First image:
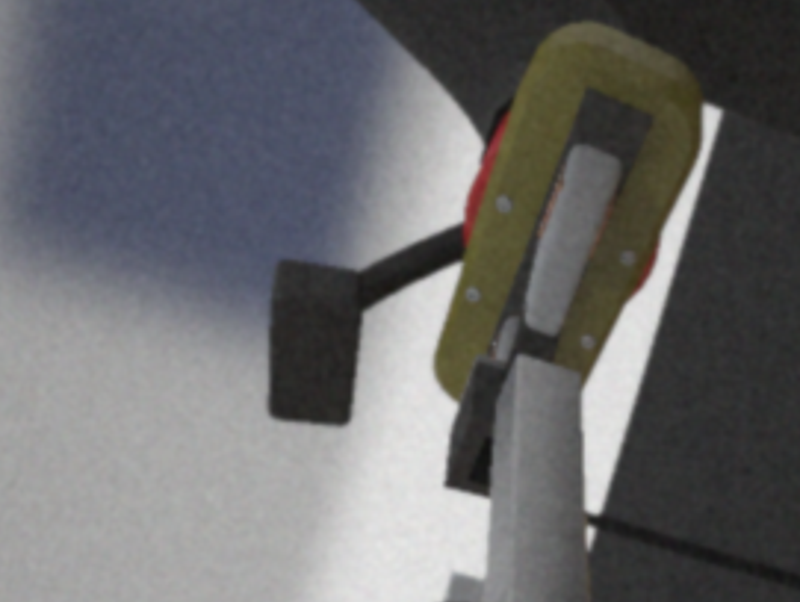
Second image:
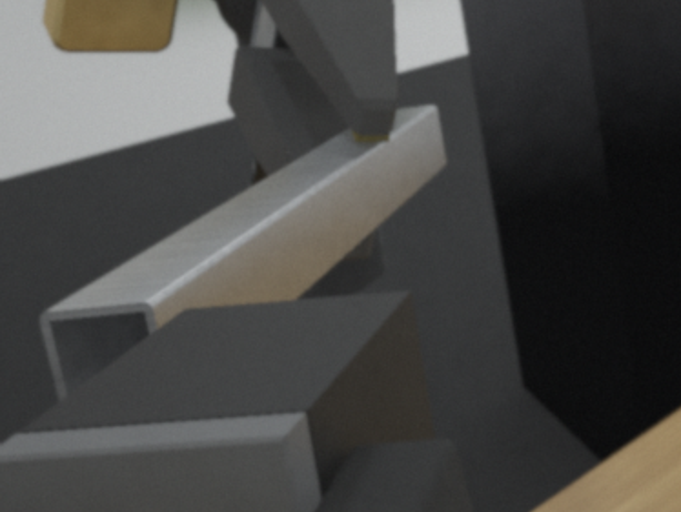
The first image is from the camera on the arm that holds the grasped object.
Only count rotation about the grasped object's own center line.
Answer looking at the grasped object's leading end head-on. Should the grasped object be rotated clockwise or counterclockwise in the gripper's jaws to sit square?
clockwise
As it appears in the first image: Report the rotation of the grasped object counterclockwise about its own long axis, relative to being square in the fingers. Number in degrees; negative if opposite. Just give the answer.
-20.1
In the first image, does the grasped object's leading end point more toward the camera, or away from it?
away
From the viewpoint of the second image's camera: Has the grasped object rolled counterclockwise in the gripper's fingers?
yes
